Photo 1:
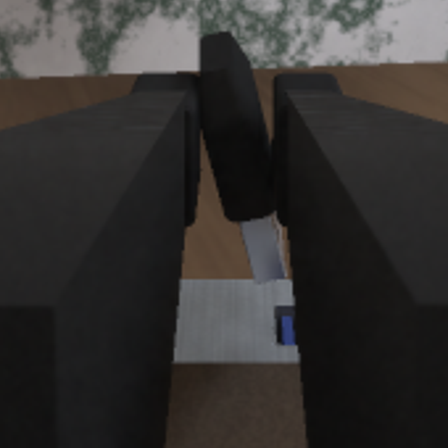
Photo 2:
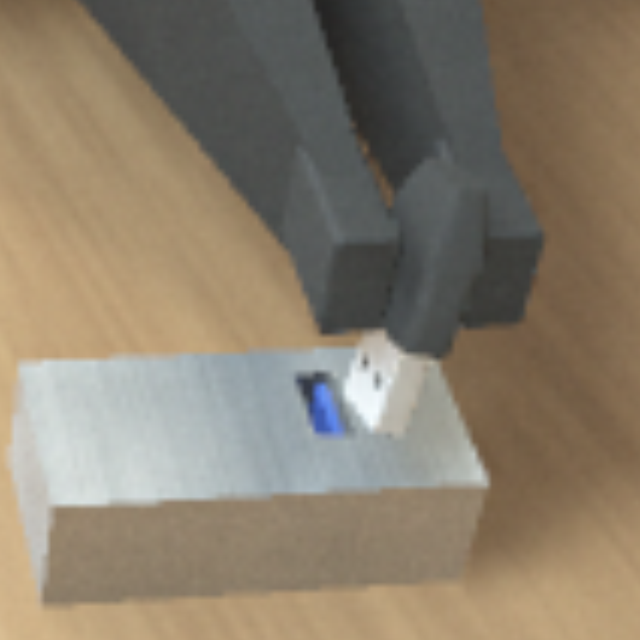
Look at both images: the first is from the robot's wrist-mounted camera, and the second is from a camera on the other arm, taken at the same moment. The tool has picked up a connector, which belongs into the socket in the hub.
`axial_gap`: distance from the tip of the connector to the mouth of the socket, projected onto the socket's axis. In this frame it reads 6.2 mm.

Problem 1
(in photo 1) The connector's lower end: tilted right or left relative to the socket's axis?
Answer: Right
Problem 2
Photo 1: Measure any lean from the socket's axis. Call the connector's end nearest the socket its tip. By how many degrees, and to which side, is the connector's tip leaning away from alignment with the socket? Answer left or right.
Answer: 12 degrees, right
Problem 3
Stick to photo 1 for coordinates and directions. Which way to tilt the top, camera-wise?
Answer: Away from the camera.
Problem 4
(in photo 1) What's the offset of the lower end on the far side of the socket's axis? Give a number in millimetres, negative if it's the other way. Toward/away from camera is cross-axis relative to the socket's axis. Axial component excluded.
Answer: +9.1
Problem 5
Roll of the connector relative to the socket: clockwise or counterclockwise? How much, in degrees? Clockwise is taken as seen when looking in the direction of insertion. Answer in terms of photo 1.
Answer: 0°
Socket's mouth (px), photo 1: (294, 324)
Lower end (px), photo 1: (268, 256)
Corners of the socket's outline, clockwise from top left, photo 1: (273, 306), (311, 306), (317, 345), (276, 345)
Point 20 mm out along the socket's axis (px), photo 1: (296, 179)
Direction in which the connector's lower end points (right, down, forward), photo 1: [0.22, 0.89, 0.41]
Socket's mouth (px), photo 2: (323, 404)
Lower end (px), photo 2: (373, 414)
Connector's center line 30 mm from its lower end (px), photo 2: (448, 196)
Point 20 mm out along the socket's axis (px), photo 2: (349, 285)
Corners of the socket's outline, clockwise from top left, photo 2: (293, 374), (331, 372), (354, 435), (316, 437)
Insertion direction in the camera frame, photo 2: [-0.07, 0.71, 0.70]
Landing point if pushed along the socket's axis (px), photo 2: (364, 450)
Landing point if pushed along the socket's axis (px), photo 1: (268, 298)
